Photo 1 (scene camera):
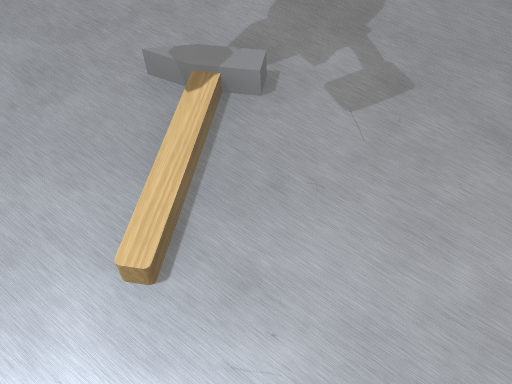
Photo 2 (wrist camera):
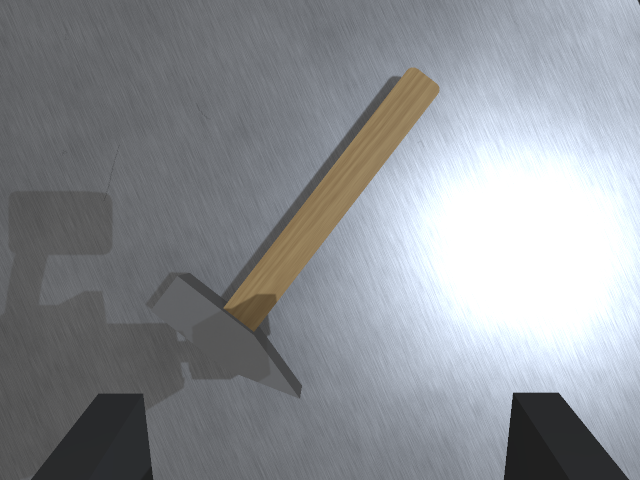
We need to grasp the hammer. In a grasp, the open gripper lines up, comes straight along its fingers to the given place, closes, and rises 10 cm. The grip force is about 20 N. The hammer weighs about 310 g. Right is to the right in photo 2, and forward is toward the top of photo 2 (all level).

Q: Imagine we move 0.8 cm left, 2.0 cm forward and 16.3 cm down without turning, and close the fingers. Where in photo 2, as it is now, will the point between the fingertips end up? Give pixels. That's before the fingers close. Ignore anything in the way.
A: [312, 277]

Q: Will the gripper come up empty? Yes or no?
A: Yes
